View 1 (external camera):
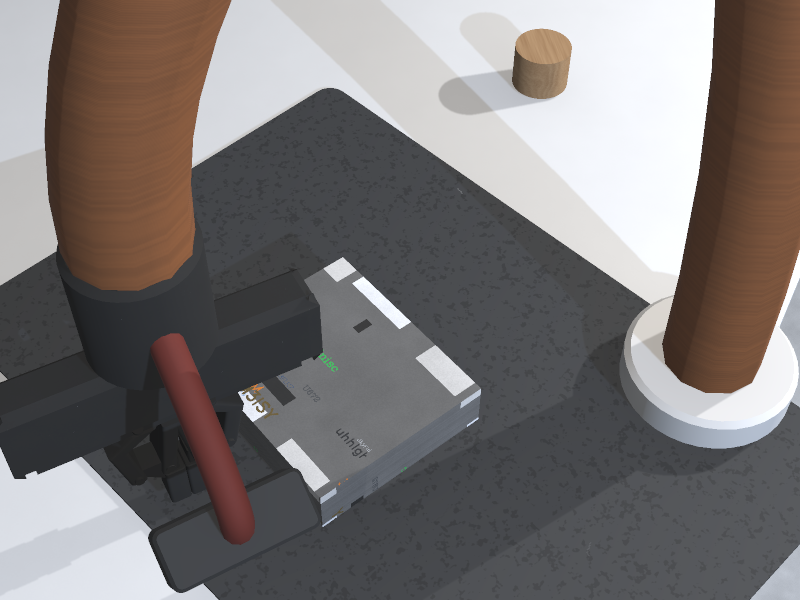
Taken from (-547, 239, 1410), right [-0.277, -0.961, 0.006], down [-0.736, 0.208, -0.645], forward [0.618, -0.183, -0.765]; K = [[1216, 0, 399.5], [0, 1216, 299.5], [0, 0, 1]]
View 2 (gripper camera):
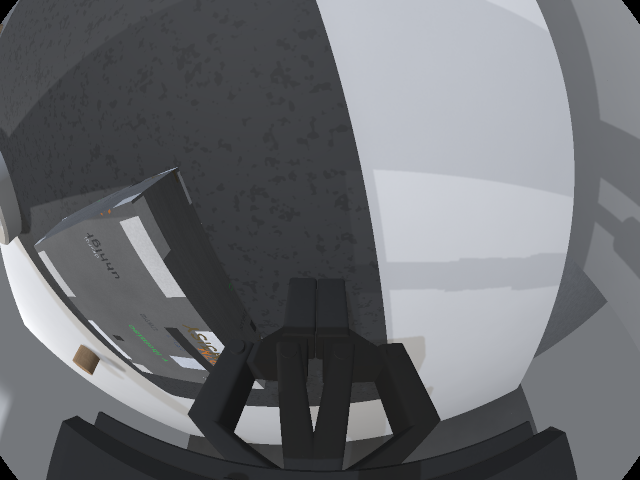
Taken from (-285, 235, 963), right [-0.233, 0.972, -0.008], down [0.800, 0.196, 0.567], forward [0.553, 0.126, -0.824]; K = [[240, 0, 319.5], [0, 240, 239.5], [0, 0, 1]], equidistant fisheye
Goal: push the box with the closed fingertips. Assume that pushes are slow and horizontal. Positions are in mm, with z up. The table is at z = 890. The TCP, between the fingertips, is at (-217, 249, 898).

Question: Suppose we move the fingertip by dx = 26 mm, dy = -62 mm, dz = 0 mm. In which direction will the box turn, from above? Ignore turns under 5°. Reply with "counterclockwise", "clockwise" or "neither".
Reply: neither
